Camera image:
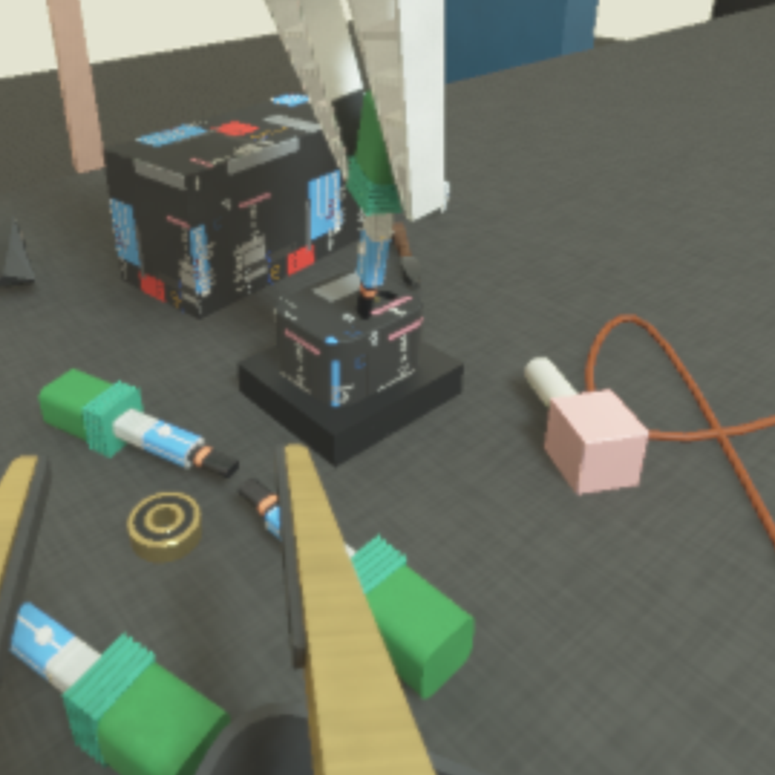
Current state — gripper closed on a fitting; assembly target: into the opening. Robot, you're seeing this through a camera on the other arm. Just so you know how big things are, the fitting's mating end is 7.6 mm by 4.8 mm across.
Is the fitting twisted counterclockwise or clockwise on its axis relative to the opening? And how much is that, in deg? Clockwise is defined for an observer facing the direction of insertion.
Unclear from this view: probably between 39° clockwise and 27° counterclockwise. A closer look or another angle would help.

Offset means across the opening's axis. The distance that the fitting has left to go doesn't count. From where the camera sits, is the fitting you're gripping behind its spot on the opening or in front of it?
In front

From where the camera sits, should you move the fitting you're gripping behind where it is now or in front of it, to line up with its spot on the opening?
Behind

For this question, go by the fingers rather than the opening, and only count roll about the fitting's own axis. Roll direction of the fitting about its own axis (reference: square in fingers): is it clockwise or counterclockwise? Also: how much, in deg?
Hard to tell from this view: somewhere between 63° clockwise and 2° counterclockwise. I'd look again from closer, or from another side.

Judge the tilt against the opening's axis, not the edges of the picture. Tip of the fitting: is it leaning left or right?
Left.

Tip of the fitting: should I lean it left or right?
Right.

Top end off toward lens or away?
toward

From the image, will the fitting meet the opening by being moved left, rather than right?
No

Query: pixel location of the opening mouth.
[387, 295]

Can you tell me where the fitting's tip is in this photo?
[363, 313]

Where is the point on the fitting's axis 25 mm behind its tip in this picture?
[372, 259]

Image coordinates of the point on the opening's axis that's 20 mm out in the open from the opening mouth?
[388, 249]

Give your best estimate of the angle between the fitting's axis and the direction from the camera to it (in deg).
51°

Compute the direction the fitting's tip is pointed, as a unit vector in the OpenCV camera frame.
[-0.07, 0.81, 0.58]

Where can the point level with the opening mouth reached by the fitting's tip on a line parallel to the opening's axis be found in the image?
[363, 316]

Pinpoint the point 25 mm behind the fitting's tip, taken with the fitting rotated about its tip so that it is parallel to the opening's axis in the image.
[363, 252]
